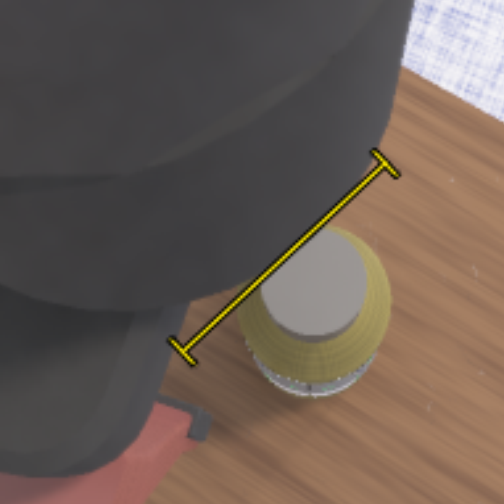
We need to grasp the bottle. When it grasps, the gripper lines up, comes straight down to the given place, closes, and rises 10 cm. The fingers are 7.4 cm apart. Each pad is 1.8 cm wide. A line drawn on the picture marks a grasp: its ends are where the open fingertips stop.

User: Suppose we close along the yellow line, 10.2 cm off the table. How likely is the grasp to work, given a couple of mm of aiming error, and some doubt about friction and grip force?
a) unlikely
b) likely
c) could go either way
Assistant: b
